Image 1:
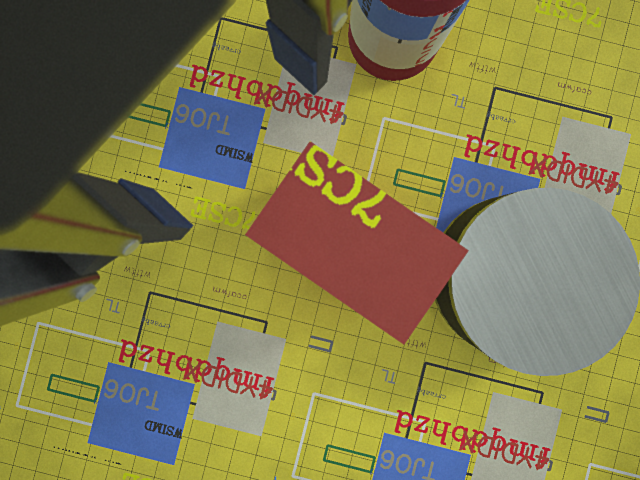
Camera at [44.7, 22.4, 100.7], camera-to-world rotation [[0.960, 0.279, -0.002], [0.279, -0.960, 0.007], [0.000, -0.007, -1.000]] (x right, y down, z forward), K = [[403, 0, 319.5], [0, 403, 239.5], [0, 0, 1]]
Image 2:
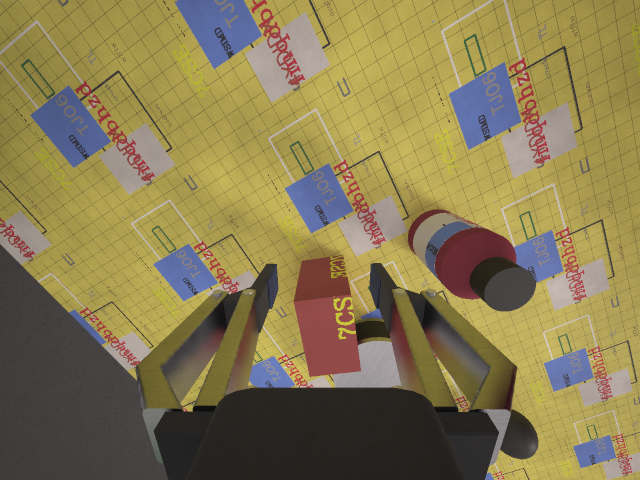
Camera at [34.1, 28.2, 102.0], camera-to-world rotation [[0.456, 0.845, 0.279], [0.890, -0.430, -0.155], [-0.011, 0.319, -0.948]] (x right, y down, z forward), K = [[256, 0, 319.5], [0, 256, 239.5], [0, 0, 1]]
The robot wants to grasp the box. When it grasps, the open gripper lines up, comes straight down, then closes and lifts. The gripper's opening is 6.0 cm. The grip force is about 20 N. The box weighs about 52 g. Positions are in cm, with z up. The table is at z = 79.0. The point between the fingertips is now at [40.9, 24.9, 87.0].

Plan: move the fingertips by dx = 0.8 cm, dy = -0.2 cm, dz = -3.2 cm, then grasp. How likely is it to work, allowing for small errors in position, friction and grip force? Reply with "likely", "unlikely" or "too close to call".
unlikely

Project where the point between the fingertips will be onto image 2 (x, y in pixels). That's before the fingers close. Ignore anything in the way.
[325, 267]
